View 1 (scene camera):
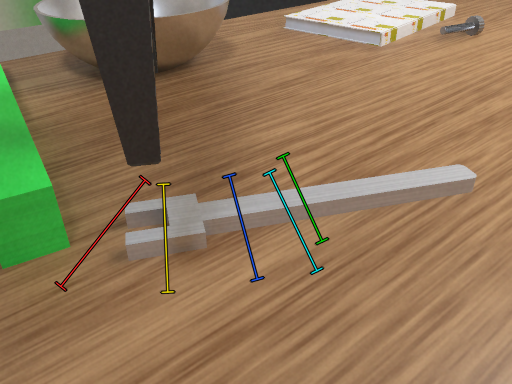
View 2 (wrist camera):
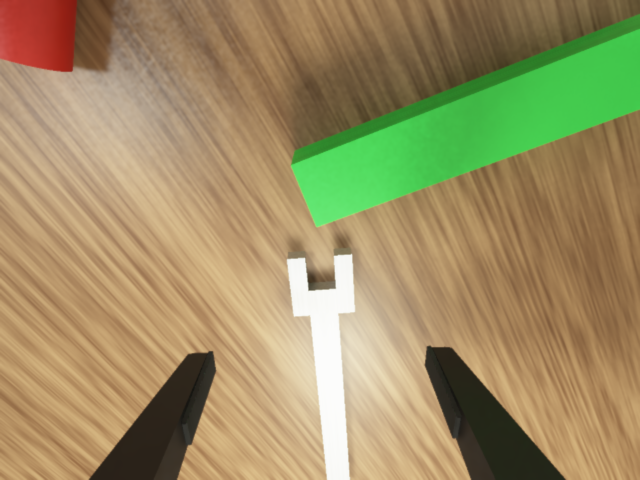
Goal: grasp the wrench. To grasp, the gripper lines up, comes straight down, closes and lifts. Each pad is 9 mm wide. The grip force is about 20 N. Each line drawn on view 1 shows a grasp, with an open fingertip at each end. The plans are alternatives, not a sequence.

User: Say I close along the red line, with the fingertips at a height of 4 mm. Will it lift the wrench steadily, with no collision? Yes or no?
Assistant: No

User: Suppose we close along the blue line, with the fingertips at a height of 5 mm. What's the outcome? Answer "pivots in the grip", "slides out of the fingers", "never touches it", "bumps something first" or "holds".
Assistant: holds

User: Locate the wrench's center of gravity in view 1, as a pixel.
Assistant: (295, 204)
